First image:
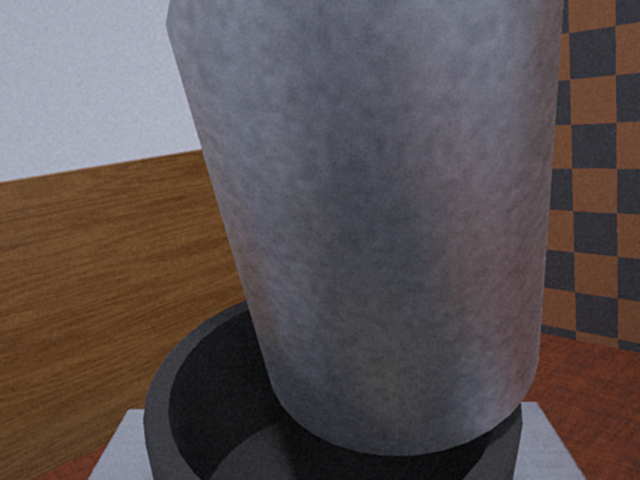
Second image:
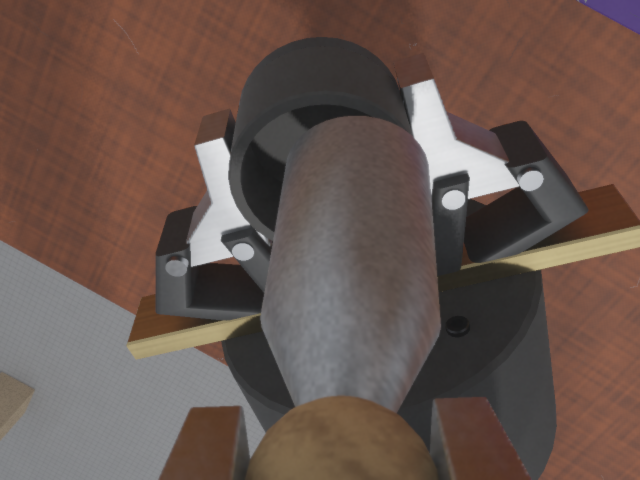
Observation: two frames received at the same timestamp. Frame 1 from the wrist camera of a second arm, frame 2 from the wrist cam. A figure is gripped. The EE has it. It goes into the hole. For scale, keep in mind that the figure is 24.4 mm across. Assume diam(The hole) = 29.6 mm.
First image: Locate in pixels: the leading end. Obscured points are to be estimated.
(398, 344)
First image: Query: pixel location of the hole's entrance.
(331, 383)
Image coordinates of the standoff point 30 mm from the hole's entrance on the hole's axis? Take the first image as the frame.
(324, 52)
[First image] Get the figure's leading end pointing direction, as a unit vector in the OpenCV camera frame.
[0.15, 0.80, 0.58]
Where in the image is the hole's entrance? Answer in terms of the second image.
(323, 180)
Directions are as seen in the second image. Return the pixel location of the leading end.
(356, 173)
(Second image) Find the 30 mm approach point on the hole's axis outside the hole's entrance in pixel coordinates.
(329, 297)
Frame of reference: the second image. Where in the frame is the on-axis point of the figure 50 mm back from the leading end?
(343, 454)
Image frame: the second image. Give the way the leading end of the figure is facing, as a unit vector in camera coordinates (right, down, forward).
[0.07, -0.73, 0.68]
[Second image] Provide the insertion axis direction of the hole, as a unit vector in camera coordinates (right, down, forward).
[-0.02, -0.62, 0.78]
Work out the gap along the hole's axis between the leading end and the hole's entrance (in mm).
3 mm
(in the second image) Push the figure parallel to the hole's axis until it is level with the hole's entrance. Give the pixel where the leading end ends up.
(355, 163)
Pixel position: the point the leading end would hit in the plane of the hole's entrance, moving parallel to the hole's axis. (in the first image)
(397, 369)
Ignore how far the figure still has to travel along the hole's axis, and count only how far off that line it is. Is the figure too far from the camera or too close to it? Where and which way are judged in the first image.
Too far from the camera, by 2 mm.
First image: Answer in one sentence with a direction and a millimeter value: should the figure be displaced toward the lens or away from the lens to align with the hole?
It should be displaced 2 mm toward the lens.
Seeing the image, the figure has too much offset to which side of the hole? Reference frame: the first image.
The right
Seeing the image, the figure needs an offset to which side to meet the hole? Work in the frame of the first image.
The left
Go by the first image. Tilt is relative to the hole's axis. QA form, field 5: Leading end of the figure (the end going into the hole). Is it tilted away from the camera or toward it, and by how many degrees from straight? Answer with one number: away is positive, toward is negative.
7°
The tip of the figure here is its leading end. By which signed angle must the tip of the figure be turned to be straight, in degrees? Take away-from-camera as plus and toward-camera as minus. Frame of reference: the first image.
-7°
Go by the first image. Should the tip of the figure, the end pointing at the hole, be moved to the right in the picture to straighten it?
No
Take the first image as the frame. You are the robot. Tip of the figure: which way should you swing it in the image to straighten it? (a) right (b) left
b
